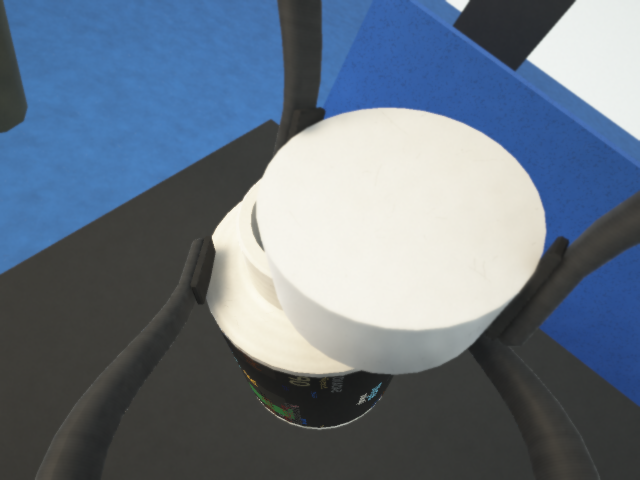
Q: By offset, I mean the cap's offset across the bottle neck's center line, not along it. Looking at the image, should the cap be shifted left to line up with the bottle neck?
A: Yes
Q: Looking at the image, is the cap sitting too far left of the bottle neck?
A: No
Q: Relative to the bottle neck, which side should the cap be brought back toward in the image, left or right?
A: Left
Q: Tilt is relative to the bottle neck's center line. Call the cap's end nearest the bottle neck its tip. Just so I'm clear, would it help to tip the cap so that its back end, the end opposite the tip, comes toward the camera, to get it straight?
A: No
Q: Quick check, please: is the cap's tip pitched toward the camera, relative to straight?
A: No
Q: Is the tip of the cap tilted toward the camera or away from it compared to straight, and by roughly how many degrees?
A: Away from the camera, 2°
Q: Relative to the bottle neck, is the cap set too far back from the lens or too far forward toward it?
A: Too far forward toward the lens, 15.7 mm.
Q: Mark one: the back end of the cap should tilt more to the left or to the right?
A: right
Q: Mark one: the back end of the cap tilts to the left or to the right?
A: left
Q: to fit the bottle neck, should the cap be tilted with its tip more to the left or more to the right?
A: left
